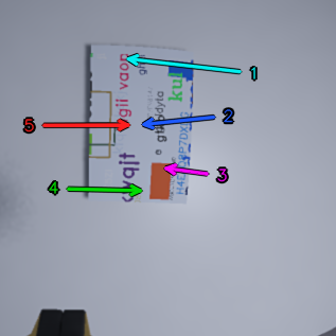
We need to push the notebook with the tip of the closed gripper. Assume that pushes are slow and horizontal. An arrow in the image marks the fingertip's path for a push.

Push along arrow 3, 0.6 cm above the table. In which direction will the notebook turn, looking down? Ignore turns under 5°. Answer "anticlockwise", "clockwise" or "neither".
clockwise
